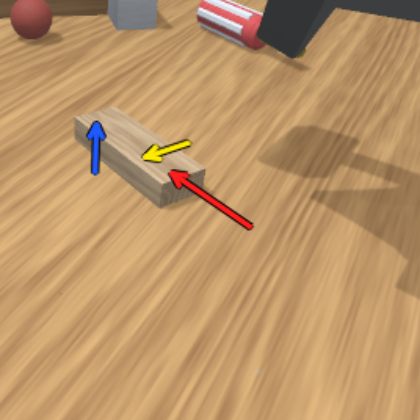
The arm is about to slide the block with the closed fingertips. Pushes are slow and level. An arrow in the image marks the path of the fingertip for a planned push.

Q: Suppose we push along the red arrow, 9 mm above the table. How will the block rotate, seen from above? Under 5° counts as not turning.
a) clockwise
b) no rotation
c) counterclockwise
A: b
